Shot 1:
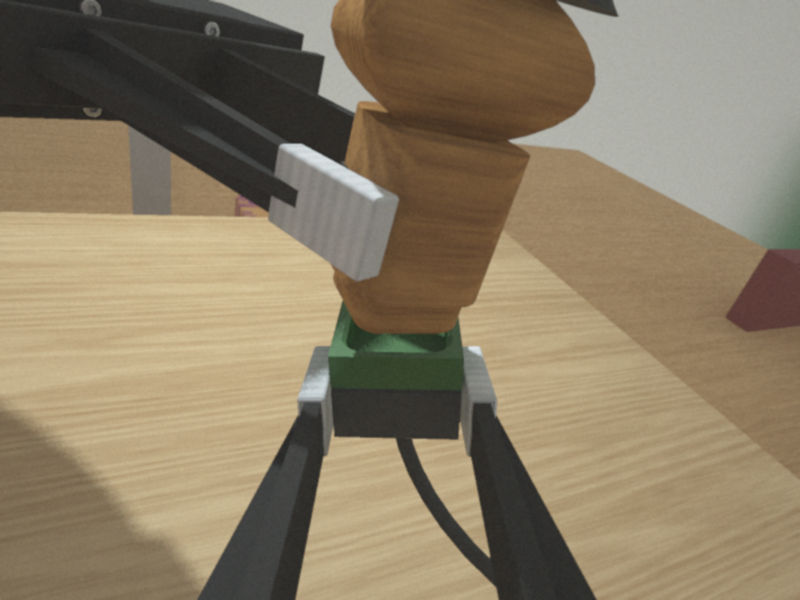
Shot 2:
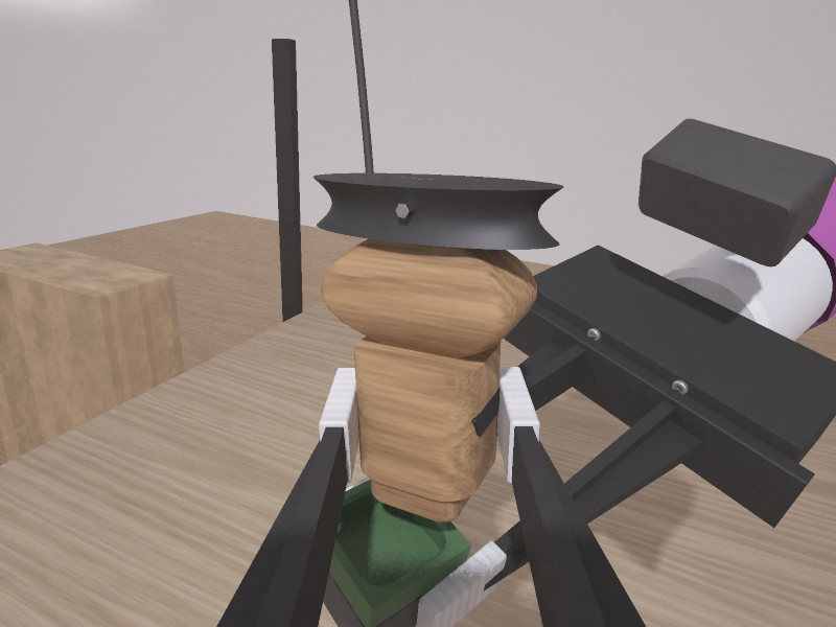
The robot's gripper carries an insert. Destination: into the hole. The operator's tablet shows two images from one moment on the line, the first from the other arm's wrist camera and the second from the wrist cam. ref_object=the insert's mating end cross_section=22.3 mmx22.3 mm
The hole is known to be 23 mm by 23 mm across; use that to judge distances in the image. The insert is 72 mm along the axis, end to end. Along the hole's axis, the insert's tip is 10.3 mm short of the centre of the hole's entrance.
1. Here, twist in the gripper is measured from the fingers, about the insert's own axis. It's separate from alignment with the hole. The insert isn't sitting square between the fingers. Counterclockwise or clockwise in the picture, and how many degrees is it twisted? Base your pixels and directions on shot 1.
Clockwise, 26°

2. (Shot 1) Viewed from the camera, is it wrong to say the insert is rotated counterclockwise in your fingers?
Yes

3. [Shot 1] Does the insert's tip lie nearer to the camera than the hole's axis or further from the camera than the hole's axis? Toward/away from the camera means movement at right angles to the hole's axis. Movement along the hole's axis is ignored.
Nearer

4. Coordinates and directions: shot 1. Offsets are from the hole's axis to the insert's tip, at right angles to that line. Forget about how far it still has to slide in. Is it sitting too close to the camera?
Yes

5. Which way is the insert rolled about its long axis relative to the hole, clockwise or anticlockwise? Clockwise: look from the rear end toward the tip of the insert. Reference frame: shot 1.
Anticlockwise

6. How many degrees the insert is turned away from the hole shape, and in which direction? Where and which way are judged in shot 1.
24° counterclockwise

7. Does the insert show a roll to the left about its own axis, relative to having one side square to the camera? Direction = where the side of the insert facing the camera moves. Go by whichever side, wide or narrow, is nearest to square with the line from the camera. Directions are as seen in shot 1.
No

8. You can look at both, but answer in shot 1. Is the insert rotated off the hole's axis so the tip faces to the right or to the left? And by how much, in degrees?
Left, 15°
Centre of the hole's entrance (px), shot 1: x=397, y=322
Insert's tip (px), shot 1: x=391, y=304
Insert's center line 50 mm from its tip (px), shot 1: x=466, y=51
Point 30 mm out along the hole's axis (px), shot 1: x=397, y=199
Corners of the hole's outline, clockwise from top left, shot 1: x=354, y=298, x=444, y=299, x=449, y=350, x=343, y=348
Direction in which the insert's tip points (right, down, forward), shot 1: [-0.25, 0.85, 0.47]
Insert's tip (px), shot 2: x=429, y=484
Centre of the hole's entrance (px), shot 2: x=388, y=527
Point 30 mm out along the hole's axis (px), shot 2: x=405, y=438
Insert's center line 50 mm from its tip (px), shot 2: x=427, y=287
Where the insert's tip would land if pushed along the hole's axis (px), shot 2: x=422, y=512
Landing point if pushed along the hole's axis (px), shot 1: x=392, y=345
